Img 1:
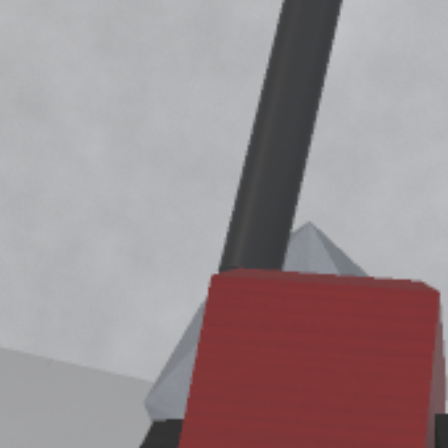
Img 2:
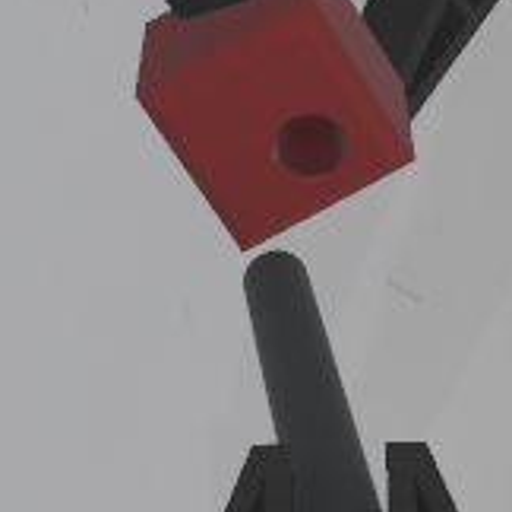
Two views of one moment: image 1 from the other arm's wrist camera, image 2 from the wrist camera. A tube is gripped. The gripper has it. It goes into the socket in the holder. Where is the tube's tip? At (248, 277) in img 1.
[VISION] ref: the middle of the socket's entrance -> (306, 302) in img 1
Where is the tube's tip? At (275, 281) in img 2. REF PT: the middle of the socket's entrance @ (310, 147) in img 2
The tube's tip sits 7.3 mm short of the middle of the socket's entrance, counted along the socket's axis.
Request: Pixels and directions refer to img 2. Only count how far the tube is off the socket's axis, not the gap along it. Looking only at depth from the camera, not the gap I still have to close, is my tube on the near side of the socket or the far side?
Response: It's on the far side.
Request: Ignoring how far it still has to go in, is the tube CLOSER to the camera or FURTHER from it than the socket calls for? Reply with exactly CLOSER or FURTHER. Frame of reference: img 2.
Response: FURTHER
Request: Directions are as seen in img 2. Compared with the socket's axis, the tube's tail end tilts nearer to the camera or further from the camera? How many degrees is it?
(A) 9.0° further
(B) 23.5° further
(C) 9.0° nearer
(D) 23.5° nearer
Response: C
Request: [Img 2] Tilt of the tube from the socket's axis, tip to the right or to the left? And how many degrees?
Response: 5.6° left
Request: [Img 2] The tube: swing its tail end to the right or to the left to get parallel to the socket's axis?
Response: Left
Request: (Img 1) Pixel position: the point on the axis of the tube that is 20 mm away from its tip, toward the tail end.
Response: (286, 116)
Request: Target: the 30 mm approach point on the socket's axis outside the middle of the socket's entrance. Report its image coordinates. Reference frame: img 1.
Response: (341, 66)
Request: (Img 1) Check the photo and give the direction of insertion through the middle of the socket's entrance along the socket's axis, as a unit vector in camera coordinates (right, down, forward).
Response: [-0.13, 0.80, -0.58]
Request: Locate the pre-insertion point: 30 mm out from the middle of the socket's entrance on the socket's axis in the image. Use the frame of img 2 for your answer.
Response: (318, 292)
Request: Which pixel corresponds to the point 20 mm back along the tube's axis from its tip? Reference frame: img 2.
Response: (296, 358)
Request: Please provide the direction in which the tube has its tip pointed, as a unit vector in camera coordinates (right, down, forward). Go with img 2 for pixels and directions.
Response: [-0.10, -0.20, 0.97]
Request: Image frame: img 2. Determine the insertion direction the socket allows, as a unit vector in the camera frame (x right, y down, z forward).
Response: [-0.01, -0.35, 0.94]
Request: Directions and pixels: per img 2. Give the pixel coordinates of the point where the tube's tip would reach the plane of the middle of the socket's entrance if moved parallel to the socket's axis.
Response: (275, 247)
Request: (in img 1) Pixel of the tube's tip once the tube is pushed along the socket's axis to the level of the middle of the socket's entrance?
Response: (238, 337)
